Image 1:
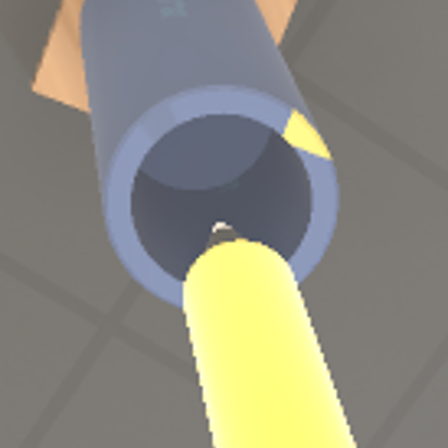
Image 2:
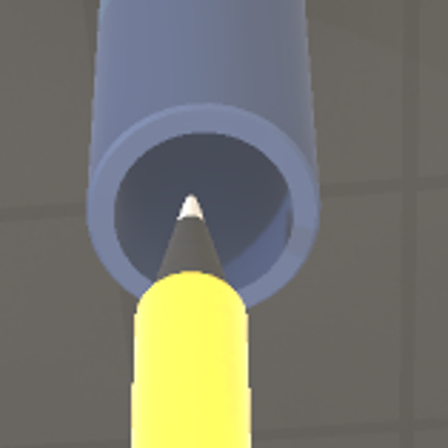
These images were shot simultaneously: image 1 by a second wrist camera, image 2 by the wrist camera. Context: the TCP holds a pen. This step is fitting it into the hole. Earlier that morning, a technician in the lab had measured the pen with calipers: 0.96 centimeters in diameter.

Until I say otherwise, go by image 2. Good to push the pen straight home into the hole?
Yes. It's lined up and straight, so guide it straight in.
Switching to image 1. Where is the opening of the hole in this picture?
(222, 203)
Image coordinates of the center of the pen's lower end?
(220, 226)
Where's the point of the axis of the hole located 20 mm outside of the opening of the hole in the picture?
(243, 274)
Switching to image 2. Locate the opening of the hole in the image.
(203, 217)
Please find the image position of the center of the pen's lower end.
(191, 200)
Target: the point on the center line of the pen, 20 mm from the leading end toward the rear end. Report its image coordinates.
(191, 329)
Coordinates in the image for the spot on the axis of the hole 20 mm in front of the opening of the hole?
(204, 346)
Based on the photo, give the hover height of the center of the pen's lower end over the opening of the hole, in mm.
0.2
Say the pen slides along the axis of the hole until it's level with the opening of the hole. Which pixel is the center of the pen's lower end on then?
(191, 199)
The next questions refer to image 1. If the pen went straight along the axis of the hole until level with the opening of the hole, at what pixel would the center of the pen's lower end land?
(219, 226)
